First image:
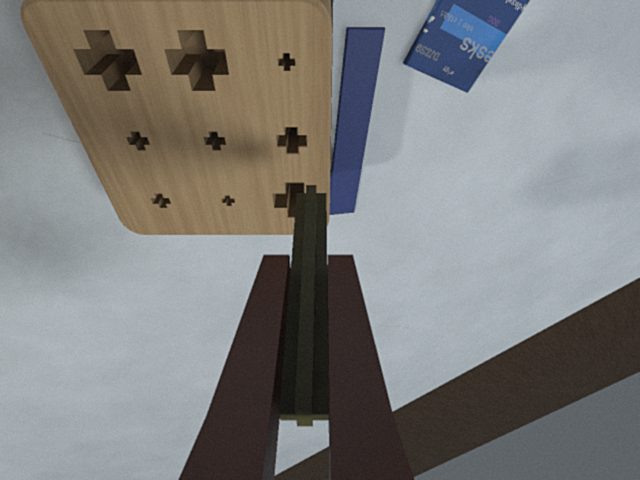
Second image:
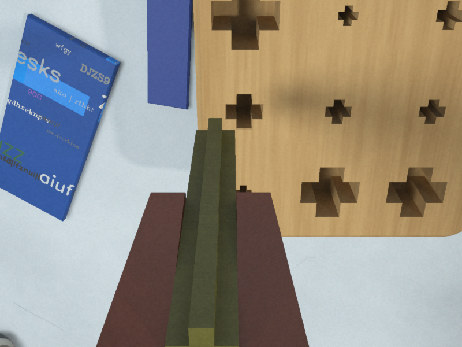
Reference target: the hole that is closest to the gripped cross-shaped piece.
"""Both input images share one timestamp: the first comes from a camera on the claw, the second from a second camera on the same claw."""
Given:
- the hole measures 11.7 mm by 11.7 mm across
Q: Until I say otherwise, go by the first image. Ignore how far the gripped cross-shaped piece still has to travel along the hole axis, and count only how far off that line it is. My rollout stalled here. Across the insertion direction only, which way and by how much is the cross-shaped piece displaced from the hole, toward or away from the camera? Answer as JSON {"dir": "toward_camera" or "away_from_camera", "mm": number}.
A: {"dir": "away_from_camera", "mm": 4}
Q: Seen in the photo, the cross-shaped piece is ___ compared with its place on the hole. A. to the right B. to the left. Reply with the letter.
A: A
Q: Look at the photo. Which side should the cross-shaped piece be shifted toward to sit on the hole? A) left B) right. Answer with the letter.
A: A
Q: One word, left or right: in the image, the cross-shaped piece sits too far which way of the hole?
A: right
